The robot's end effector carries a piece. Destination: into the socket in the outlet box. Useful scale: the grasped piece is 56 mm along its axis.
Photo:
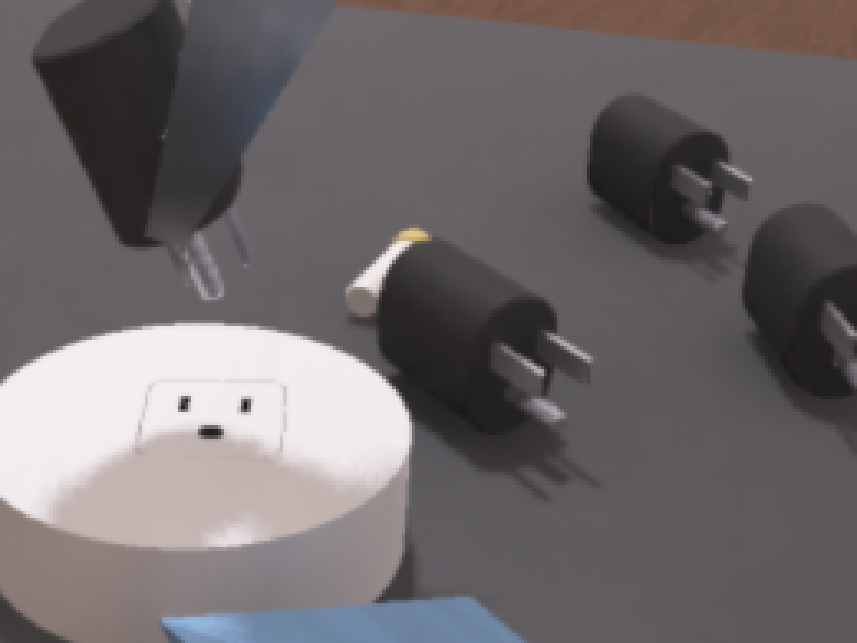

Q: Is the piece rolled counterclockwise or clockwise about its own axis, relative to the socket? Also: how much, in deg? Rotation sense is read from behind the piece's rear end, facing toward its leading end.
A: 0.8 degrees clockwise

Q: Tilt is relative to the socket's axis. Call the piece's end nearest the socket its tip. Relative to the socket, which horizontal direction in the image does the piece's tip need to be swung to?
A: Left

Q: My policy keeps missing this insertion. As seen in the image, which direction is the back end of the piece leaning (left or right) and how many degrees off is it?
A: Left, 21.5 degrees

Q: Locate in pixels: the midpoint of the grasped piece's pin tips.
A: [217, 279]

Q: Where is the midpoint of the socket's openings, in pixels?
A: [213, 417]

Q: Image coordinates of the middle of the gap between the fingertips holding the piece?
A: [177, 183]

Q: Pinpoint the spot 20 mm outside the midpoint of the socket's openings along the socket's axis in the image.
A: [211, 329]

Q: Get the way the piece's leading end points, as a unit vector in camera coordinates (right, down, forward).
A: [0.39, 0.80, 0.45]

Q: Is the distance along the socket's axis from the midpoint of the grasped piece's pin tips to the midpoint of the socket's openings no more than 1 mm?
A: No

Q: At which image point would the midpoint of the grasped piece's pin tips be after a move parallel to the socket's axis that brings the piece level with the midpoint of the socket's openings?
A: [219, 418]

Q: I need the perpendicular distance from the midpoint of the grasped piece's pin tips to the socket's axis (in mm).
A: 1.5
